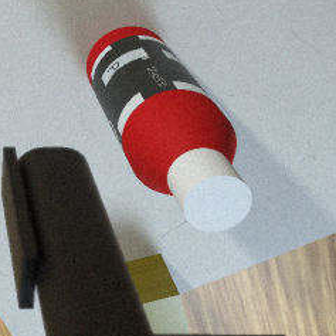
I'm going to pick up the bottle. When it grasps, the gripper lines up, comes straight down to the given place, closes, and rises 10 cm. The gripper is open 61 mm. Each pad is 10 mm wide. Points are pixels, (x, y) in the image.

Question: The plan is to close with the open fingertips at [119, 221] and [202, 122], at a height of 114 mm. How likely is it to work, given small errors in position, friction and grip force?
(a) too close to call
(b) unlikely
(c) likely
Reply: a
